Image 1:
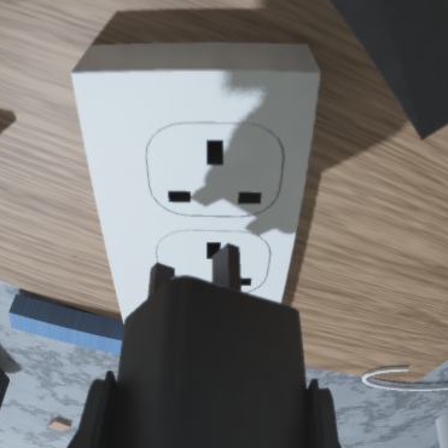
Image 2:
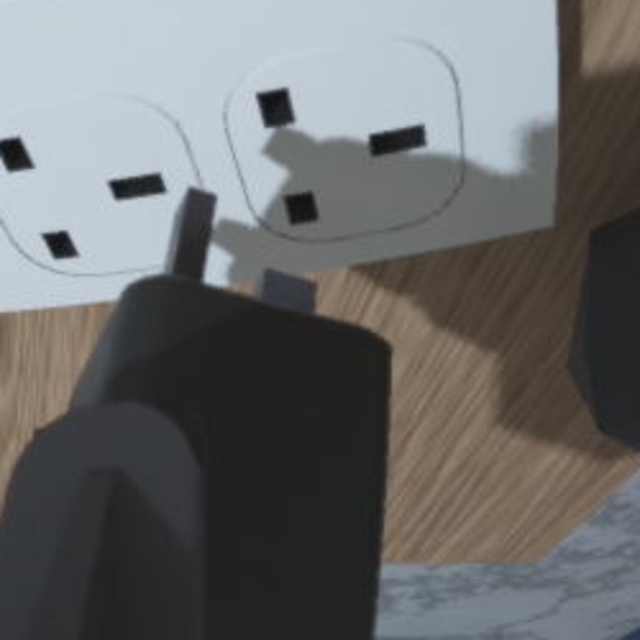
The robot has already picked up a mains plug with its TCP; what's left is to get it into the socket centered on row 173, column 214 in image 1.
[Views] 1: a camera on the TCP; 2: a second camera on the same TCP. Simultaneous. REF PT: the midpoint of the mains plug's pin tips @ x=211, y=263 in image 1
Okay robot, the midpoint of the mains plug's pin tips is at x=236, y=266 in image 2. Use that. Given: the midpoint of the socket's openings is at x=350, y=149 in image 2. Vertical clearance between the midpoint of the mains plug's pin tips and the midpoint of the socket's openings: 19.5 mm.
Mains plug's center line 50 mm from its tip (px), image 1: x=208, y=434
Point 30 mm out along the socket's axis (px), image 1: x=211, y=247
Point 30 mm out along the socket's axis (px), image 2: x=371, y=306
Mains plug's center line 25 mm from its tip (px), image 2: x=212, y=424
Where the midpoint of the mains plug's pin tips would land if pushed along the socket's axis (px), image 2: x=235, y=169
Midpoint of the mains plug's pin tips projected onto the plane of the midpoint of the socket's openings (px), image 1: x=213, y=217
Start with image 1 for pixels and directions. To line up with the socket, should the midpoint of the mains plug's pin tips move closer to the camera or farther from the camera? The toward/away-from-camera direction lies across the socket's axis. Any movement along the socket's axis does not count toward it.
Closer
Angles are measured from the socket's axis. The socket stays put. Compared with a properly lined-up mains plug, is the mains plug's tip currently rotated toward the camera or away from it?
The tip is rotated 7° toward the camera.
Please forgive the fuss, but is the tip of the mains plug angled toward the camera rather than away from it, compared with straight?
Yes
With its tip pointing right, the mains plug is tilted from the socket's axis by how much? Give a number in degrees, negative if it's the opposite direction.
-2
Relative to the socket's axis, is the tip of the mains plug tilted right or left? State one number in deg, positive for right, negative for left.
-2
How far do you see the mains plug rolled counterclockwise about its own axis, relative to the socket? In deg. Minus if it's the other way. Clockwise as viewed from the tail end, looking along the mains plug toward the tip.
-32
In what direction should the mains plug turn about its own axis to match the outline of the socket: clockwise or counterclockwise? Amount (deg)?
Counterclockwise, 32 deg
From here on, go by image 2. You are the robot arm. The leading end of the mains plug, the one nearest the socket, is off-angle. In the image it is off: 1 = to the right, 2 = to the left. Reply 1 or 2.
1
